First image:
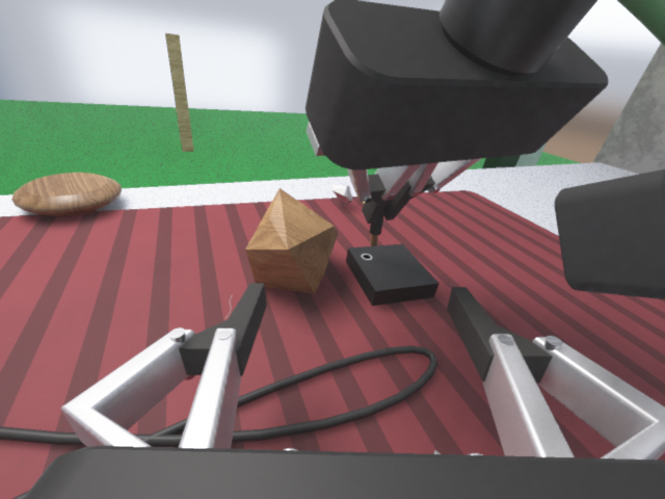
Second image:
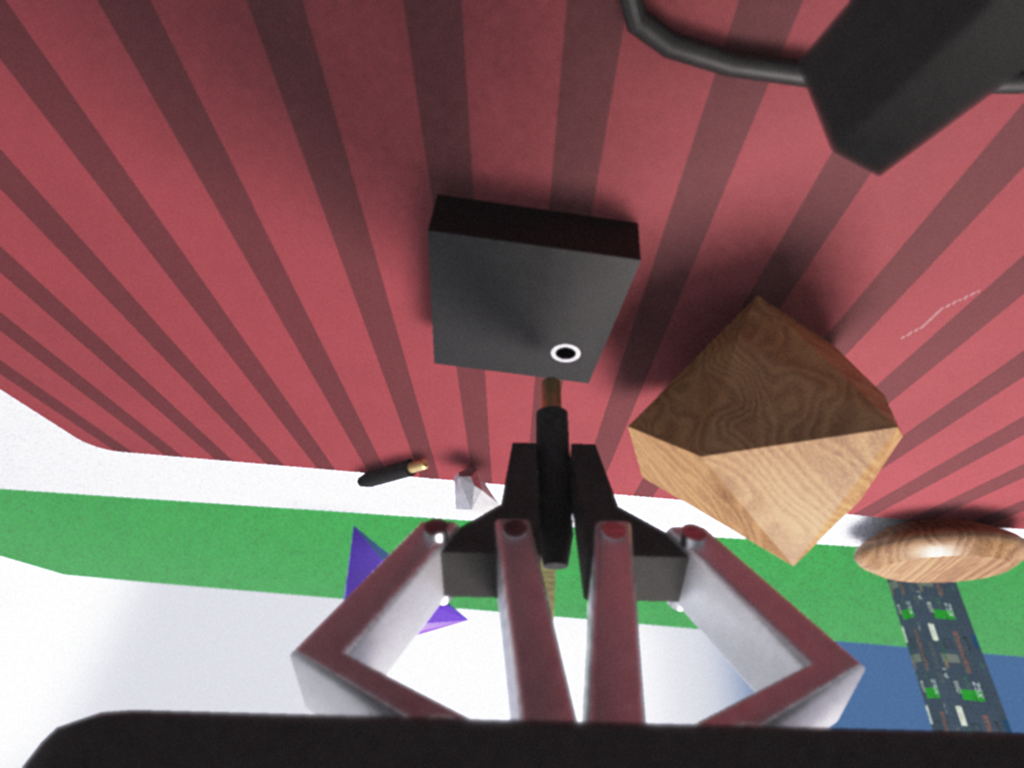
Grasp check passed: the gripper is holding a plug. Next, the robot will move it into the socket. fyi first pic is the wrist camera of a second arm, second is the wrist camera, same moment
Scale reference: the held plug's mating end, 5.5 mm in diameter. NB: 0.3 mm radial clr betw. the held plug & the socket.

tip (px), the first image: [373, 245]
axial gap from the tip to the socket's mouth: 9.7 mm
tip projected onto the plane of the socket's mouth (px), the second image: [552, 353]

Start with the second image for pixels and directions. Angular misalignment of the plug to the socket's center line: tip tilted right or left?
left

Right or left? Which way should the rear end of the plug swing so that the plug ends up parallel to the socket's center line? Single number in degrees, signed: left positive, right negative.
4

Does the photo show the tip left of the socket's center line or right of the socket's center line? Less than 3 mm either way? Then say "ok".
left
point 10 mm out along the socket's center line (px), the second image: [564, 381]

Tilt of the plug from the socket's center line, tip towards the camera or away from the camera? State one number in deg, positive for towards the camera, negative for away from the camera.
0
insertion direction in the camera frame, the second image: [0.09, -0.83, 0.55]
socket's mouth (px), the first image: [366, 256]
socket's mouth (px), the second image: [565, 353]
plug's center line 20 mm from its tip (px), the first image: [377, 221]
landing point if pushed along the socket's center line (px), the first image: [370, 255]
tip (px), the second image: [551, 380]
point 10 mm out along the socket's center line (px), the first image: [369, 245]
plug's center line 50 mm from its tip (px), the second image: [555, 561]

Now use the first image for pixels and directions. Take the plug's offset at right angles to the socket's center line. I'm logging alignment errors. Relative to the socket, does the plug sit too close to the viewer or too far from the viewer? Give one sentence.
It sits too far from the viewer.
